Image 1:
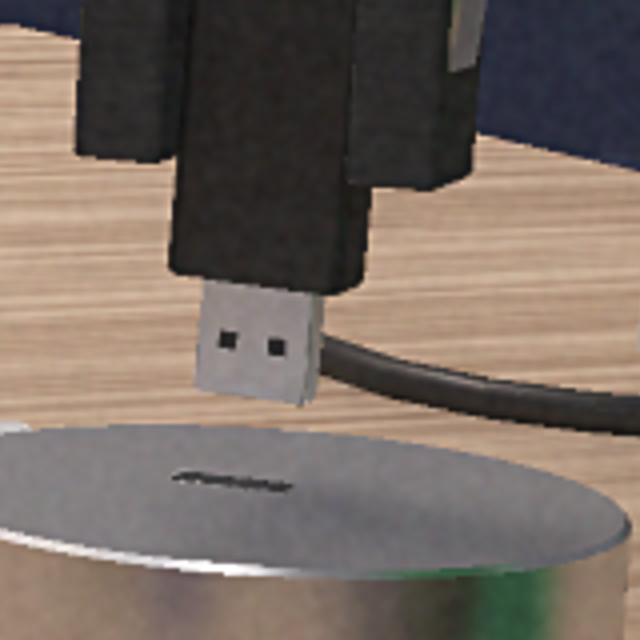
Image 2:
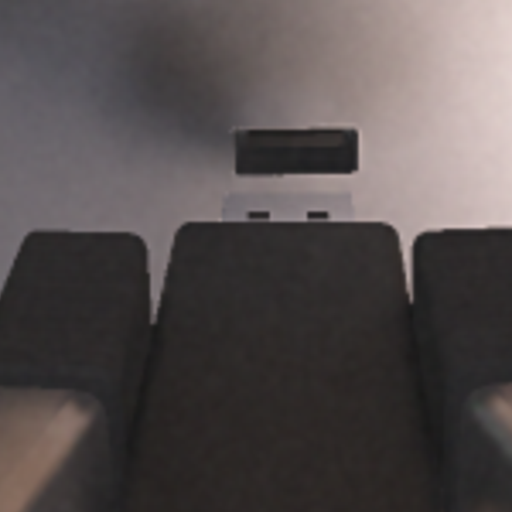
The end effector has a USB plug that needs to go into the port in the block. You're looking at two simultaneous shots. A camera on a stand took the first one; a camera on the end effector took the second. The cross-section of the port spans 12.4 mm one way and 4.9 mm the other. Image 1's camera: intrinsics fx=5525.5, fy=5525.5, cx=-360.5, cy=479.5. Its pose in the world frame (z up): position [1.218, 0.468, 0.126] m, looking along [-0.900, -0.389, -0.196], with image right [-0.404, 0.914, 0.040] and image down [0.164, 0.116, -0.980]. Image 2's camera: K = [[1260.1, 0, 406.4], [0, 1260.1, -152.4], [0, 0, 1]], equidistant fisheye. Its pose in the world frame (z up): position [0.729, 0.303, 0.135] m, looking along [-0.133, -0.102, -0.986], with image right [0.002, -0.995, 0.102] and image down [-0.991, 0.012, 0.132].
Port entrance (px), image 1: [232, 482]
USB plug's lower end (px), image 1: [254, 395]
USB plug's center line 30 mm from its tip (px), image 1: [280, 106]
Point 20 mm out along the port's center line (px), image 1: [244, 289]
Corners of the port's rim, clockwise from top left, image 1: [167, 478], [182, 471], [297, 485], [283, 493]
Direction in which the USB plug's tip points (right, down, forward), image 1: [-0.07, 0.98, 0.21]
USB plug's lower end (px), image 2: [289, 213]
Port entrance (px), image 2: [296, 151]
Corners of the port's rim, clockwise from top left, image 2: [232, 130], [357, 127], [358, 172], [234, 175]
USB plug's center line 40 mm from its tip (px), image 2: [282, 459]
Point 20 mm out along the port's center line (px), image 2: [300, 236]
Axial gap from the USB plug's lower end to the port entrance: 9 mm
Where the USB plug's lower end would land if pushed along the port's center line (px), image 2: [288, 177]
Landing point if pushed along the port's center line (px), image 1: [249, 478]
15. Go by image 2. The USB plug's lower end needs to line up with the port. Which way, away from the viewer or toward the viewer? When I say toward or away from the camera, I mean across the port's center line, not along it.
Toward
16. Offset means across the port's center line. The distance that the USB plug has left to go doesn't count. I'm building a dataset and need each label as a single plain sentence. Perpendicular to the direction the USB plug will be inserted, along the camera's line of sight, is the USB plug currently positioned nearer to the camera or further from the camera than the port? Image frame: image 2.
It is positioned further from the camera.
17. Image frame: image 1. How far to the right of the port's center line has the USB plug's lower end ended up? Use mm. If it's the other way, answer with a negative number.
2
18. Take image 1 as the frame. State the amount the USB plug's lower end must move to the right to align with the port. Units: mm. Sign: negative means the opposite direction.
-2
